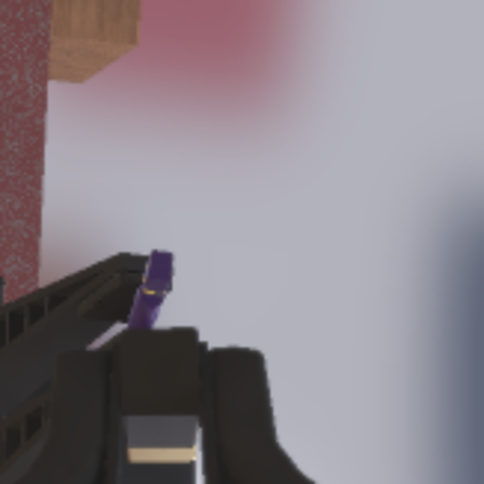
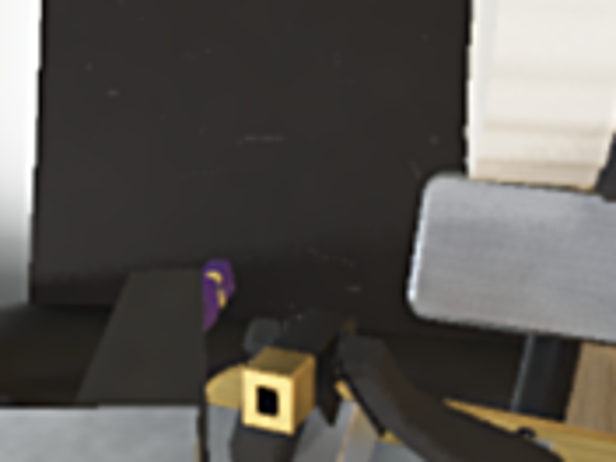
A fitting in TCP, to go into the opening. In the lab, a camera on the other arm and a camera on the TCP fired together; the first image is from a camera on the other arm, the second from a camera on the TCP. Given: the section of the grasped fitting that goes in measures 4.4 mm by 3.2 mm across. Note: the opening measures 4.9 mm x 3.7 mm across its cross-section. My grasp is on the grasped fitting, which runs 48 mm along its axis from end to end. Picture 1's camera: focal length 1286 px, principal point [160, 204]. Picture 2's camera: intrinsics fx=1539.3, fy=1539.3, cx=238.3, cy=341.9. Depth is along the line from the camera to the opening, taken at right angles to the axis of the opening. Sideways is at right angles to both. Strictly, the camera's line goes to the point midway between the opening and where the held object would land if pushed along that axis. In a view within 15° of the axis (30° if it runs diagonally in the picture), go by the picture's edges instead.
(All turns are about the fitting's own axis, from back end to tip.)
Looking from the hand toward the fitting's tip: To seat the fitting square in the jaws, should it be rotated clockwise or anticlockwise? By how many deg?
8° clockwise
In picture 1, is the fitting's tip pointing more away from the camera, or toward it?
Toward
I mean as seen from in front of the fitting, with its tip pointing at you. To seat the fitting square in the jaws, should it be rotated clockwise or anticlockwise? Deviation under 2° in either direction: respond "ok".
Anticlockwise
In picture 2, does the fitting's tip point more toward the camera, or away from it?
Away
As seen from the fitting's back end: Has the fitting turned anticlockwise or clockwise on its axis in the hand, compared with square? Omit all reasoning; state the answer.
Anticlockwise
